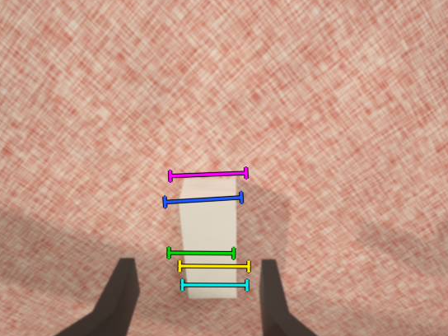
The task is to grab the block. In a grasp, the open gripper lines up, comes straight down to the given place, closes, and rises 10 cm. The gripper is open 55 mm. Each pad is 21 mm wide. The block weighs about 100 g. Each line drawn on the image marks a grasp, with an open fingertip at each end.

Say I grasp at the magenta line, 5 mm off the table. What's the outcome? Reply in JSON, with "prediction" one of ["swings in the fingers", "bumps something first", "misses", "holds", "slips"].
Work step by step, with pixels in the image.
Open fingertips: [170, 176] and [246, 173]
Way in: clear.
The fingers overlap it by 27 mm from their tips.
Width at the pads: 37 mm
Once gripped, the pads press on it head-on.
Weight: about 100 g
Center of mass: [211, 240], 45 mm horizontally from the middle of where it's gripped
The pads can hold that.
Answer: {"prediction": "holds"}
